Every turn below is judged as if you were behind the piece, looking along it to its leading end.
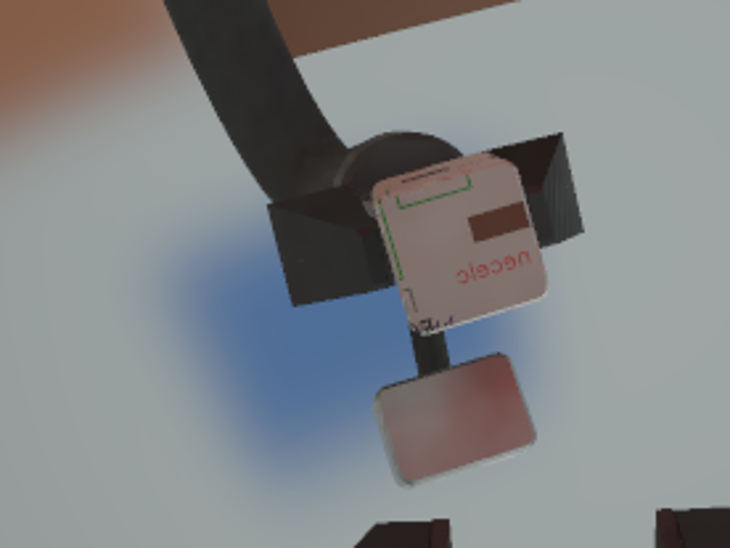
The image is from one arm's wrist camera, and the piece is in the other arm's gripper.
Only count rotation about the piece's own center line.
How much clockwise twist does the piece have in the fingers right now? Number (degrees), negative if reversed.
3
